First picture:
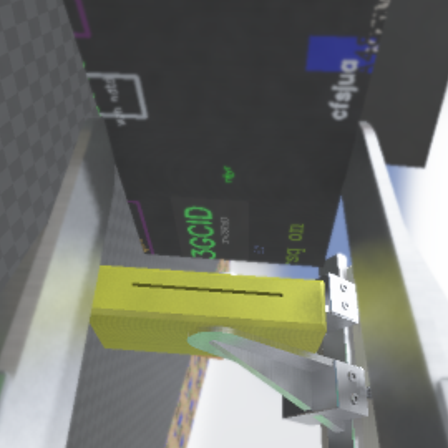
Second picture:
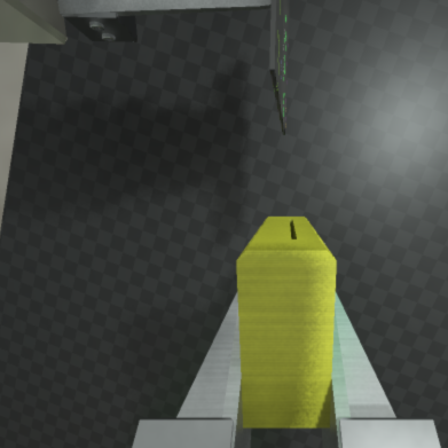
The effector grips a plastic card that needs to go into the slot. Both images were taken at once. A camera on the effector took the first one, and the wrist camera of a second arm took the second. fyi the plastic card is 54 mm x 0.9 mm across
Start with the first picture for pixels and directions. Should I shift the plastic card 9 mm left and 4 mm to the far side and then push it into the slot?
Not yet. Tilt the plastic card's tail end 2° right and 2° to the near side, pivoting on its tip. Then make that move, and slide it straight in.
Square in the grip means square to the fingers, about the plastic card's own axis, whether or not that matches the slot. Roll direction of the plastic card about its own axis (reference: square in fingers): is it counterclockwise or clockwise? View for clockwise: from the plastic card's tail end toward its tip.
Clockwise
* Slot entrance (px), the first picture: [206, 289]
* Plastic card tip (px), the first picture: [232, 259]
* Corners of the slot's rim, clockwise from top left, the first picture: [134, 282], [280, 293], [280, 296], [133, 286]
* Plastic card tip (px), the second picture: [280, 113]
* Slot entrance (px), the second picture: [292, 226]
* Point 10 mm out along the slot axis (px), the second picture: [292, 193]
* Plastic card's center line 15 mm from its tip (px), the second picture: [281, 48]
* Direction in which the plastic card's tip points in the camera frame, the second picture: [-0.03, 0.98, 0.21]
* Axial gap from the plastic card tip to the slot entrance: 30 mm
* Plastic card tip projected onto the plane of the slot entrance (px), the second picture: [280, 229]
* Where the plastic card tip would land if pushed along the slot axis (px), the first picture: [231, 300]
